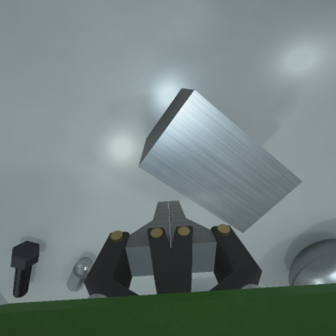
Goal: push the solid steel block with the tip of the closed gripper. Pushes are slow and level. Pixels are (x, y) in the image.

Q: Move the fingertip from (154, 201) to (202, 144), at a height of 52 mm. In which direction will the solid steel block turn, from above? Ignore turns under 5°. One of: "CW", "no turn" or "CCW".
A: CW
